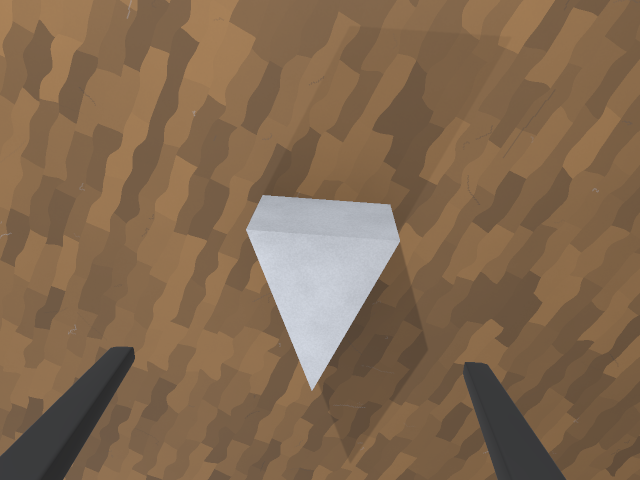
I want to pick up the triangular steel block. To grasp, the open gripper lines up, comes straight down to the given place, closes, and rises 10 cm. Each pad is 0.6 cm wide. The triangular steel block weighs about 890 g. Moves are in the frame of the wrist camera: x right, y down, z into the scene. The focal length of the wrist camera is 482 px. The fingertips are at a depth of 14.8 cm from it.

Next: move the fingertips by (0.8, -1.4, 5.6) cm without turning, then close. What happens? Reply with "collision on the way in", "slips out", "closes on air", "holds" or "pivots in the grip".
closes on air

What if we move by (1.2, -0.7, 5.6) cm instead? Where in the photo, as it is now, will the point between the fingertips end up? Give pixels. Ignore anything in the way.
(332, 311)

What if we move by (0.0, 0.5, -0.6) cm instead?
(296, 382)
